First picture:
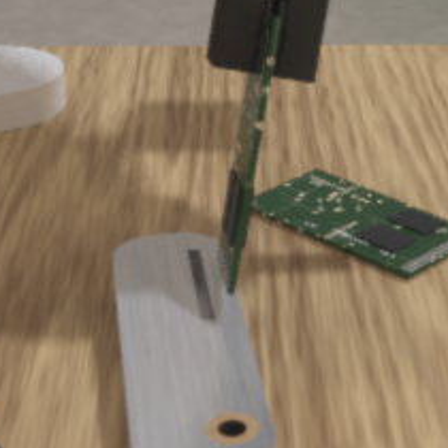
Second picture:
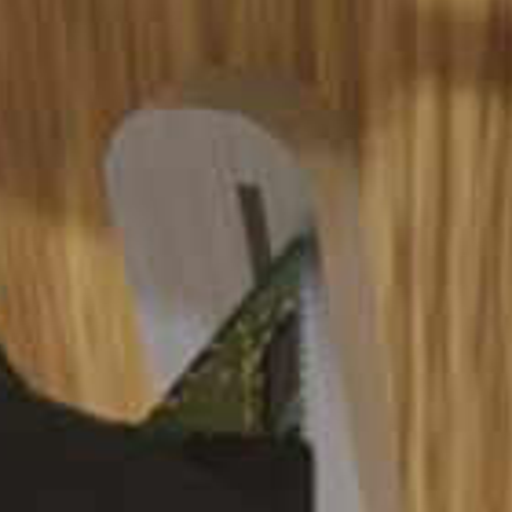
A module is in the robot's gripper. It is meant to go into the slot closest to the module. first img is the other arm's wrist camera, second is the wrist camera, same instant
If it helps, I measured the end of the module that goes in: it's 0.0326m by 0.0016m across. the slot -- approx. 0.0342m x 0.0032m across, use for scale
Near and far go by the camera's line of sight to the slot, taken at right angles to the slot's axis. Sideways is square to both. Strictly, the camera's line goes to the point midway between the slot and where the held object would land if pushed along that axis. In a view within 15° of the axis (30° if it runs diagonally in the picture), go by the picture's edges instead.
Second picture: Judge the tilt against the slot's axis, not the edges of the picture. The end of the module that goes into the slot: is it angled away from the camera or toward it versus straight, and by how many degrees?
Away from the camera, 18°
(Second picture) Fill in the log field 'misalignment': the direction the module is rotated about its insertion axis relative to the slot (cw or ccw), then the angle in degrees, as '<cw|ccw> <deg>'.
cw 4
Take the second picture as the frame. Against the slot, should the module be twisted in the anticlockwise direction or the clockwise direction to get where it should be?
anticlockwise
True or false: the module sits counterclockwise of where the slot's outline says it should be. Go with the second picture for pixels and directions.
False.
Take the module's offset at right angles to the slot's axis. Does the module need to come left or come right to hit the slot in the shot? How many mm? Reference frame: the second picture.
Left, 7.2 mm
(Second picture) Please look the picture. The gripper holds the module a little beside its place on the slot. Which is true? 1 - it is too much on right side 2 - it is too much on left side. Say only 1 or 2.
1
